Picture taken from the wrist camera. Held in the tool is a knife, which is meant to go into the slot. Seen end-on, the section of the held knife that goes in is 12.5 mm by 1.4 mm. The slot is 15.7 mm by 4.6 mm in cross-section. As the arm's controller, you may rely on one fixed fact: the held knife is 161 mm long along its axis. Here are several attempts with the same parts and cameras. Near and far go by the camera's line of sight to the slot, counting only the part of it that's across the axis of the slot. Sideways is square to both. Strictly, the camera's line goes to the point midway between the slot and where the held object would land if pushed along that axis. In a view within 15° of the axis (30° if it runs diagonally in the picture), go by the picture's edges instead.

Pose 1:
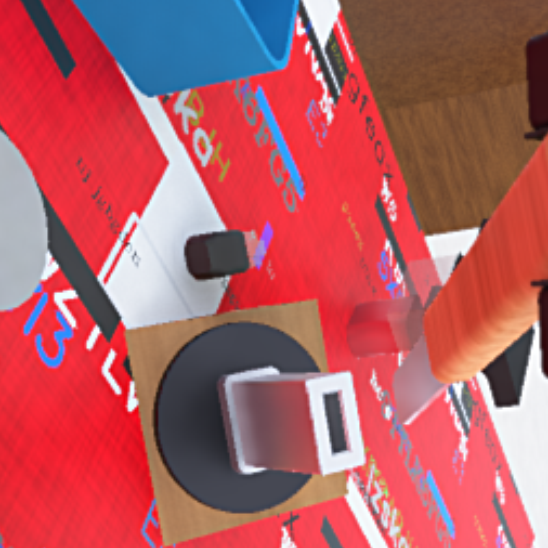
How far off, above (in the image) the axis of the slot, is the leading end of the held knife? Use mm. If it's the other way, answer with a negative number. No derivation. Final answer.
5.2
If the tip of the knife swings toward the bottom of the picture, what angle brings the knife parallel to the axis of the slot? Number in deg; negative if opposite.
-8

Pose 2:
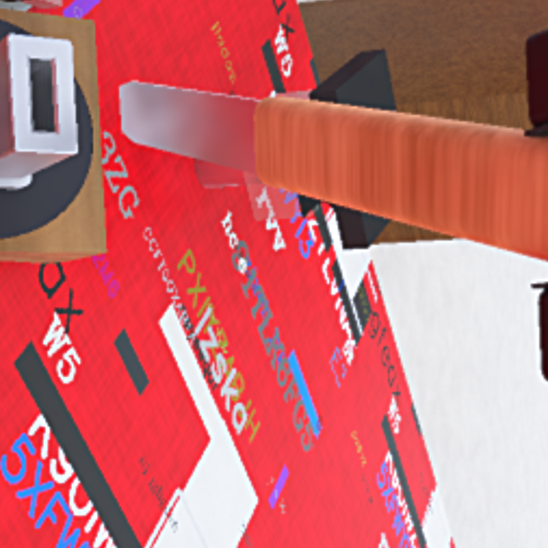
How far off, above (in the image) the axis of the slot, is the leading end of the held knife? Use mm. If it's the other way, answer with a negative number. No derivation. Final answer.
-10.5
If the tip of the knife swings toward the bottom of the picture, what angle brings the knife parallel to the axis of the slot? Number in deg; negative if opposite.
12

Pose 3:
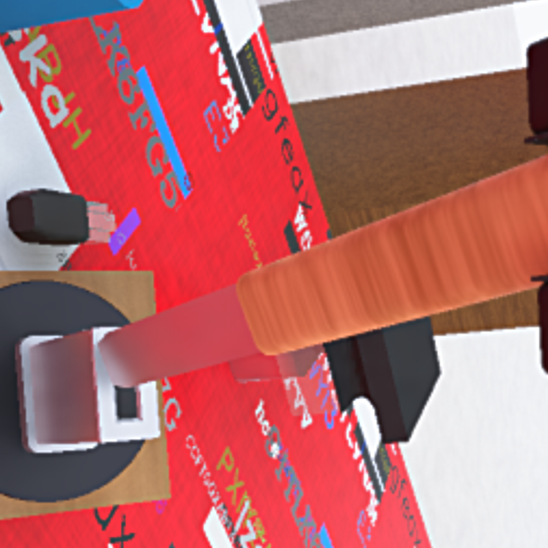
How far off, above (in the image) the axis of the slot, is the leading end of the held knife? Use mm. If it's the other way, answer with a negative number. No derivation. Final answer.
4.9
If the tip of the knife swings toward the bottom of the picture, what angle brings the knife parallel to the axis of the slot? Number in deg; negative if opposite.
-3

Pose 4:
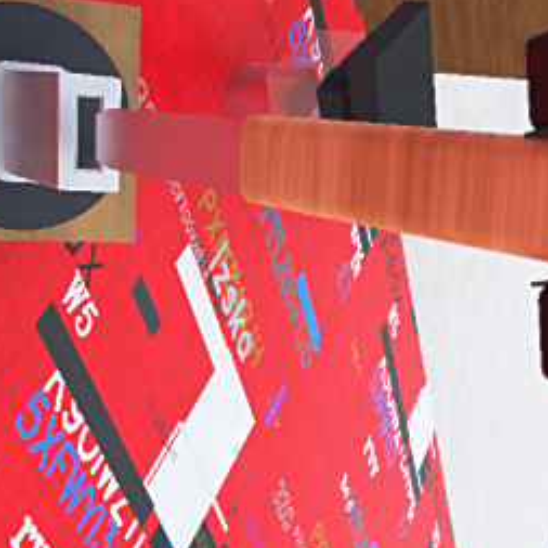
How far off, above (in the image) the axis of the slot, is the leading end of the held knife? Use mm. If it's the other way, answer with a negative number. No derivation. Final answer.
-0.3
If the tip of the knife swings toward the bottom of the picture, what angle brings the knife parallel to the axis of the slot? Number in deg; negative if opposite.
-1

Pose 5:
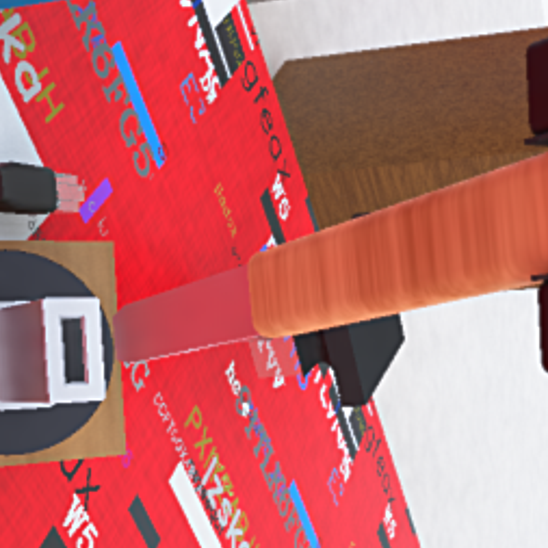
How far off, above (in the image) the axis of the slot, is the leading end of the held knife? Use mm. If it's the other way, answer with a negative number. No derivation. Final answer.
1.7
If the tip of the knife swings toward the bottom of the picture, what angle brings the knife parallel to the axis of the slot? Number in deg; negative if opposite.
-3

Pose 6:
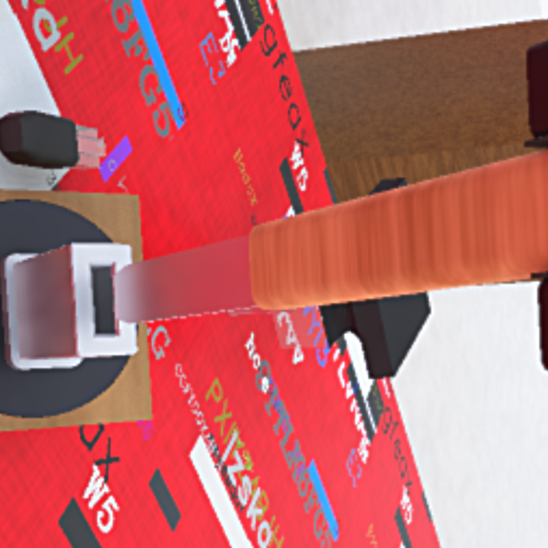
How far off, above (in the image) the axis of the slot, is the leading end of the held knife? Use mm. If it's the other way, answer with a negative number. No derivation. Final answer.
0.0
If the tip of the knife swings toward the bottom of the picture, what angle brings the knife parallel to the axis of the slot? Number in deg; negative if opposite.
0

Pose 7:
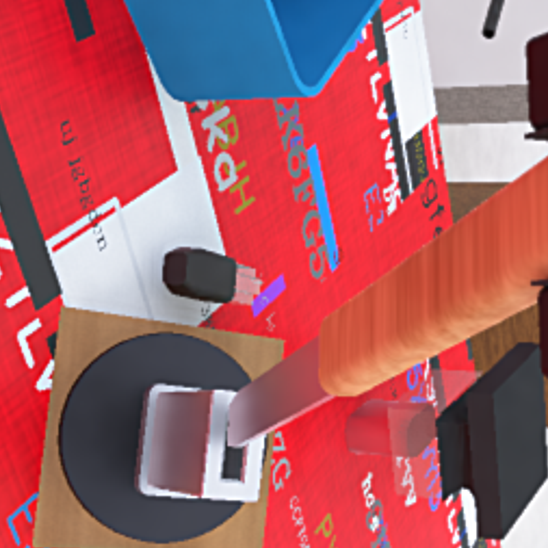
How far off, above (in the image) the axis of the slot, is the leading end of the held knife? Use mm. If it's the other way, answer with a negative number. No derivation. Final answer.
4.7
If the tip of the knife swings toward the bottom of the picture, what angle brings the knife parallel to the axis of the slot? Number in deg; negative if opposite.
-10
